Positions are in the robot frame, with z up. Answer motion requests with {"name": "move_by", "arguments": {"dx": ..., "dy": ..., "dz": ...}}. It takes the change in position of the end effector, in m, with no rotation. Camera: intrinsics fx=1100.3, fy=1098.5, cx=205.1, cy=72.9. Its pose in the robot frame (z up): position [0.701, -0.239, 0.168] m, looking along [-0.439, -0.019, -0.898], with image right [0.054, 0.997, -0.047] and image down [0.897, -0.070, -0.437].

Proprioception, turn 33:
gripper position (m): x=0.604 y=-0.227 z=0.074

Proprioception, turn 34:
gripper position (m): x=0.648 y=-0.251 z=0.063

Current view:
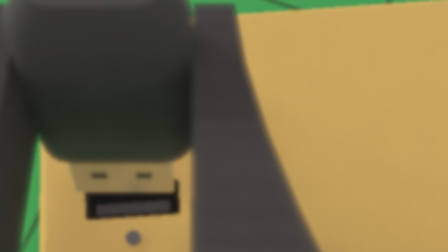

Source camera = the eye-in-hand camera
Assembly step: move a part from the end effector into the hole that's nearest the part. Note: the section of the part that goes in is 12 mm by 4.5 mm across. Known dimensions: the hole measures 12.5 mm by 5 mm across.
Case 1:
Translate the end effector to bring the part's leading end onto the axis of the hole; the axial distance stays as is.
{"name": "move_by", "arguments": {"dx": 0.000, "dy": 0.000, "dz": 0.000}}

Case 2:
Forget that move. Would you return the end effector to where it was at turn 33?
{"name": "move_by", "arguments": {"dx": -0.044, "dy": 0.024, "dz": 0.011}}
